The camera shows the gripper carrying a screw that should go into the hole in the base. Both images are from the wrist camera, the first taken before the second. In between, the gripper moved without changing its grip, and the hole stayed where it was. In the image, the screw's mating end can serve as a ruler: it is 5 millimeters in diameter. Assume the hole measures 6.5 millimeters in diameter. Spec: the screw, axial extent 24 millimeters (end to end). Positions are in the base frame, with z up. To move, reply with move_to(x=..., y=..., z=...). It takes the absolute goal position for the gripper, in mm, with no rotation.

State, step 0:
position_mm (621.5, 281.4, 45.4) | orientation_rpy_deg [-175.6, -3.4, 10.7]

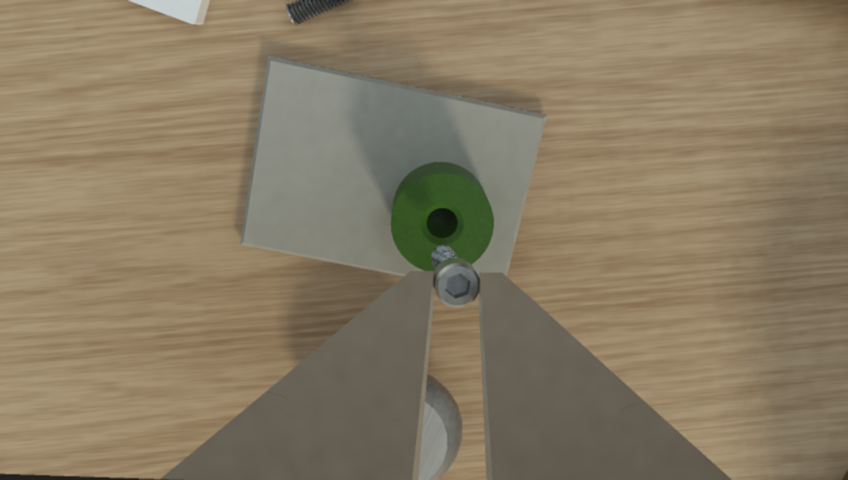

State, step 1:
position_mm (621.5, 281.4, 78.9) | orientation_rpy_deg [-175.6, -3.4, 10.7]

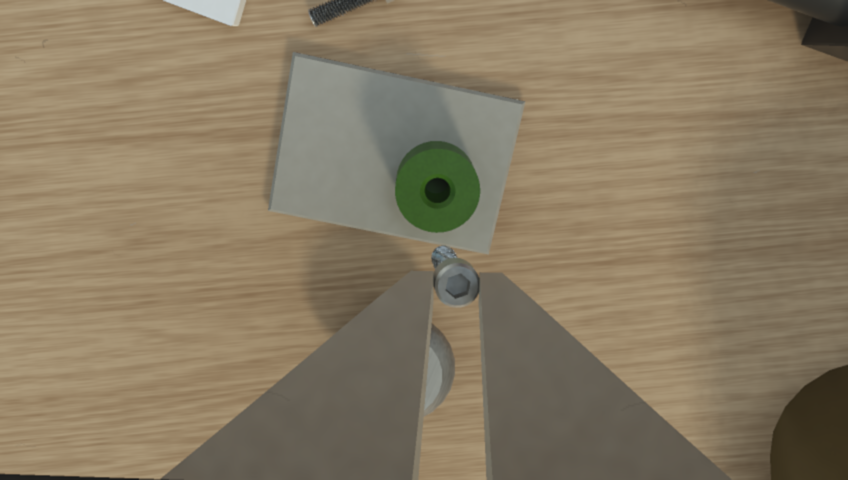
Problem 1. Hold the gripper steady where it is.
move_to(x=621.5, y=281.4, z=78.9)

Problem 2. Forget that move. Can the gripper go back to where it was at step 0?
move_to(x=621.5, y=281.4, z=45.4)
